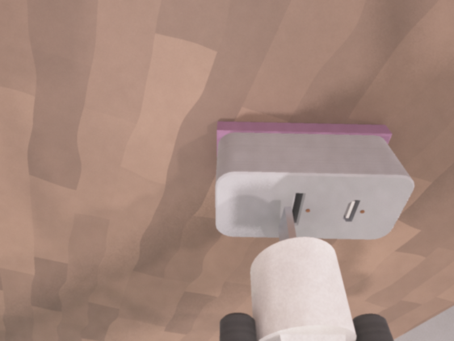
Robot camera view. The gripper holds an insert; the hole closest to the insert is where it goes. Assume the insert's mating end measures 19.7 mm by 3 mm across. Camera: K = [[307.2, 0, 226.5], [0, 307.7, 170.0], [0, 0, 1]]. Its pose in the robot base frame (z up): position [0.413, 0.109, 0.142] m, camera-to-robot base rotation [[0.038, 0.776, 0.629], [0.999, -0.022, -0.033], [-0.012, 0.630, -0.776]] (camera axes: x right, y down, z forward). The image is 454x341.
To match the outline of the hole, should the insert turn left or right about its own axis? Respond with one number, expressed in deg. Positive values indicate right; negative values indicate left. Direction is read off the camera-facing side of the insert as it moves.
0
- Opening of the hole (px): (296, 210)

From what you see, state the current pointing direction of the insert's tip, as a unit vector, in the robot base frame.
[-0.17, -0.01, -0.98]

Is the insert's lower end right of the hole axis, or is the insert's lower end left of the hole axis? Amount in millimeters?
6.1 mm left
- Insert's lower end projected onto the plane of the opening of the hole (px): (283, 210)

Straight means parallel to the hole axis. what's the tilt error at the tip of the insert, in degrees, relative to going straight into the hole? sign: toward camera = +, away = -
+10°
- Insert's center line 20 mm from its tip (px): (290, 259)

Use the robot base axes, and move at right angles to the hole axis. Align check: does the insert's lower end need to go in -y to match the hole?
No

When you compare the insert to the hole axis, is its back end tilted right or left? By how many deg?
2 degrees left

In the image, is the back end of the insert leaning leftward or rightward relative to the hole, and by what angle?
Leftward, 2°
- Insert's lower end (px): (284, 218)

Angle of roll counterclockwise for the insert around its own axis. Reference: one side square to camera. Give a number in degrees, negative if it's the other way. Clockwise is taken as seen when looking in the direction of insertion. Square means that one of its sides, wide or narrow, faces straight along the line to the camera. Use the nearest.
-13
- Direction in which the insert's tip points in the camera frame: [0.00, -0.76, 0.65]
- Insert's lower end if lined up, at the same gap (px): (298, 217)
